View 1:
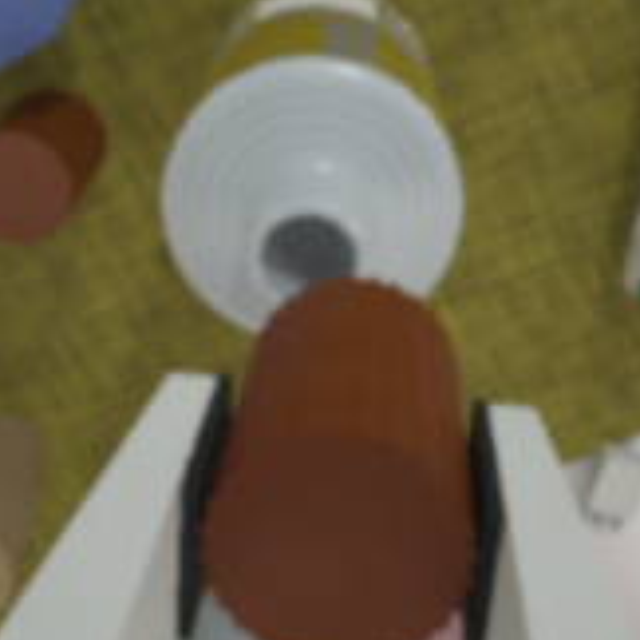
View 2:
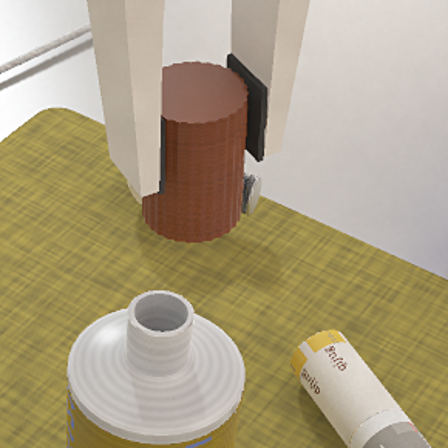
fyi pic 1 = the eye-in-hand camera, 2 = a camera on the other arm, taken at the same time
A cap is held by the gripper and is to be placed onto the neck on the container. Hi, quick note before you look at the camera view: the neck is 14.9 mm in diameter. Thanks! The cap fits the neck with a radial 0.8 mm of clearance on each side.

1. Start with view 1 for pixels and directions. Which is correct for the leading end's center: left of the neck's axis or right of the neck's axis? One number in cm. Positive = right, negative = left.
0.5
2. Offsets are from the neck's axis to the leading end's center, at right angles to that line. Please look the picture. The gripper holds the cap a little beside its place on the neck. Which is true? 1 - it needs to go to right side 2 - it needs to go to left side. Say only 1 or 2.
2
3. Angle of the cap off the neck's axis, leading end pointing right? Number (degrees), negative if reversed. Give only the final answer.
3.0
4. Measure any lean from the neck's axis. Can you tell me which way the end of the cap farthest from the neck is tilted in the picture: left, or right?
Left
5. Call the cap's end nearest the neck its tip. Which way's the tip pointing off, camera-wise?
Away from the camera.
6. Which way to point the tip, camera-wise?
Toward the camera.
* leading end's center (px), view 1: (354, 372)
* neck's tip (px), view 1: (308, 260)
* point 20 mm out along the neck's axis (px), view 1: (302, 336)
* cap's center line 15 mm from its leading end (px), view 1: (346, 452)
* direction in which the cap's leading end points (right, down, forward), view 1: [0.06, -0.33, 0.94]
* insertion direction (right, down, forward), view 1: [0.01, -0.36, 0.93]
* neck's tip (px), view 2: (161, 312)
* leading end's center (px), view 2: (191, 210)
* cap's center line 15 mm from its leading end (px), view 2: (192, 152)
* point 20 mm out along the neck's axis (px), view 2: (166, 244)
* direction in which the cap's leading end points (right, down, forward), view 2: [0.04, 0.69, 0.72]
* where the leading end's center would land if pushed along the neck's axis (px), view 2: (181, 304)
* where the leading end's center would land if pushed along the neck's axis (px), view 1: (352, 262)
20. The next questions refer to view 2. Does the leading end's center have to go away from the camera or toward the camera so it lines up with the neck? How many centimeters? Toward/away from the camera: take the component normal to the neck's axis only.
toward, 0.3 cm
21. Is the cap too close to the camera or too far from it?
Too far
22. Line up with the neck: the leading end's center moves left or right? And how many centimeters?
left, 0.4 cm
